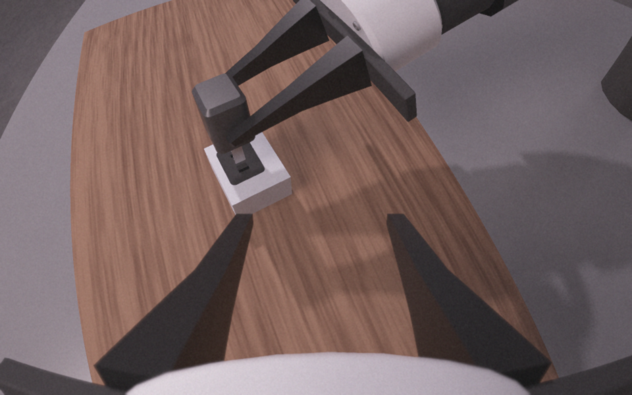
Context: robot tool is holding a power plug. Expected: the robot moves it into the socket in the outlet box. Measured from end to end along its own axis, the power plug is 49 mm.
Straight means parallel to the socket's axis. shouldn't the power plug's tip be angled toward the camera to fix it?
no
